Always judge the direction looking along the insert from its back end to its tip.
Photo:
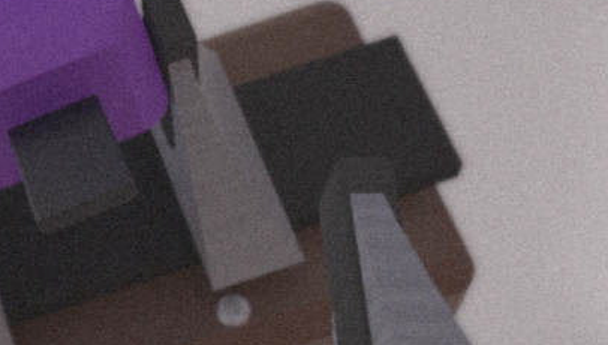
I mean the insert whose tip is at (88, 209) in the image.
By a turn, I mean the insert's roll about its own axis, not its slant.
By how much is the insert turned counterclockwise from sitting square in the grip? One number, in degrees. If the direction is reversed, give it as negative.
-5
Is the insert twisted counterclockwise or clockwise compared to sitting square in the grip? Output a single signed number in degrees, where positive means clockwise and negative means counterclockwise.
+5
